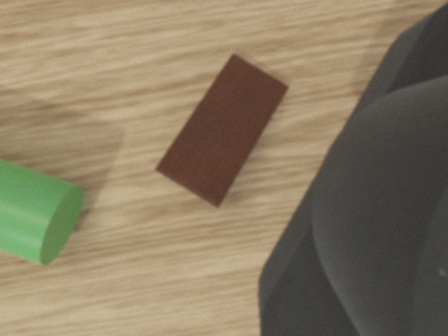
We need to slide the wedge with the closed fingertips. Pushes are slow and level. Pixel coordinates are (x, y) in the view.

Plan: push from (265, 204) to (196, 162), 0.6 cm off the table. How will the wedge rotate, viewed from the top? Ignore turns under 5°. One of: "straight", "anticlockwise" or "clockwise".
clockwise
